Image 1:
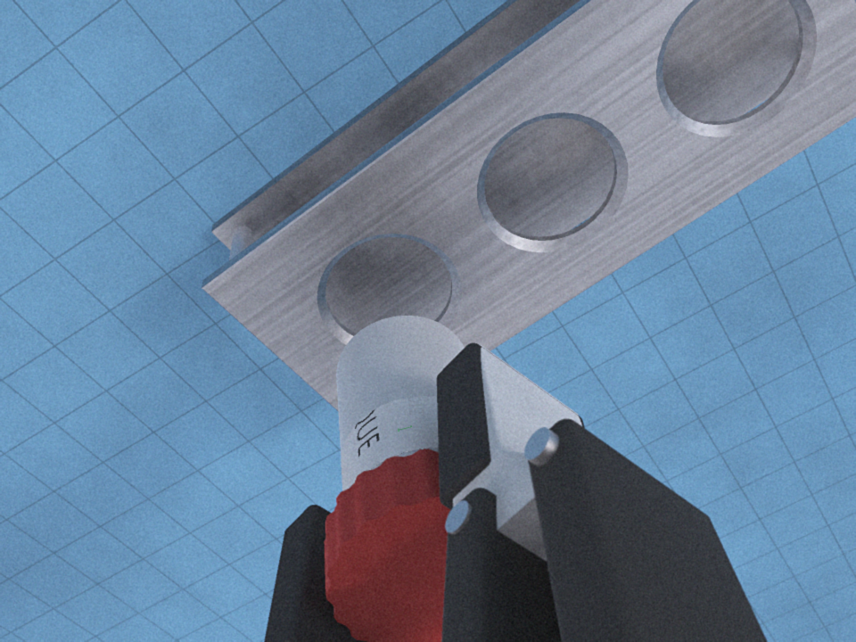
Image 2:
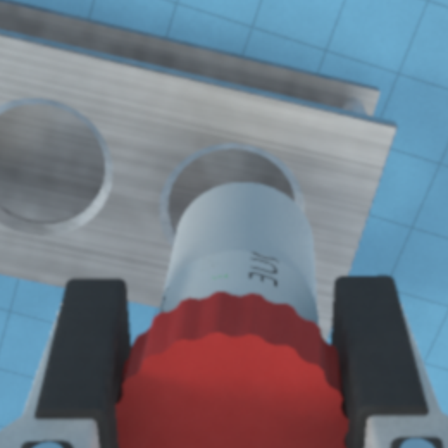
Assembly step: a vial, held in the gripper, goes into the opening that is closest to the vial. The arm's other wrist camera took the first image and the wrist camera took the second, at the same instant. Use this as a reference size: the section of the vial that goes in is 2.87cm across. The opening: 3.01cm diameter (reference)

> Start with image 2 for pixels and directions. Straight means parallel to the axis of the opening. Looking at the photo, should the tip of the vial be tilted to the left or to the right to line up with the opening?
To the left.

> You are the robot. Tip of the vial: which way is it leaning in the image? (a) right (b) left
a

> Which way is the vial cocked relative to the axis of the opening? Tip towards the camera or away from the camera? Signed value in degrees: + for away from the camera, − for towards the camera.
-2

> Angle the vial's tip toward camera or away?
away

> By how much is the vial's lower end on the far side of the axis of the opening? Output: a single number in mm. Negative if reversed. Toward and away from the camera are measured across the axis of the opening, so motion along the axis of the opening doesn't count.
-3.3

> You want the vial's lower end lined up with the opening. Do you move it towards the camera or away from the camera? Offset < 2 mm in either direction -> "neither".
Away

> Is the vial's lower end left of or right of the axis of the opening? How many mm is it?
2.7 mm right

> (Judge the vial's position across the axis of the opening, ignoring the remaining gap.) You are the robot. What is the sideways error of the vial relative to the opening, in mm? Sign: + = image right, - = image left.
+2.7 mm
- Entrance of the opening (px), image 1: [390, 297]
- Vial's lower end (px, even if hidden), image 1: [402, 370]
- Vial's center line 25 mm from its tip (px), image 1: [414, 442]
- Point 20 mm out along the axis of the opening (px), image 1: [397, 347]
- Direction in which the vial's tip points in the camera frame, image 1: [-0.12, -0.51, 0.85]
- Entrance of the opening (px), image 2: [231, 211]
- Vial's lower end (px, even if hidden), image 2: [244, 242]
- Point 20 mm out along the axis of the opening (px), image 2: [232, 250]
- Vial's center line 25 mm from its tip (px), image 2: [239, 306]
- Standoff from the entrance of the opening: 22.8 mm
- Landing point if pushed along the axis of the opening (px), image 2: [242, 198]
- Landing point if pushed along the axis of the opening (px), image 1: [394, 311]

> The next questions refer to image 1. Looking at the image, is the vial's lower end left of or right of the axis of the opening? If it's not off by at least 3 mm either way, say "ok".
ok
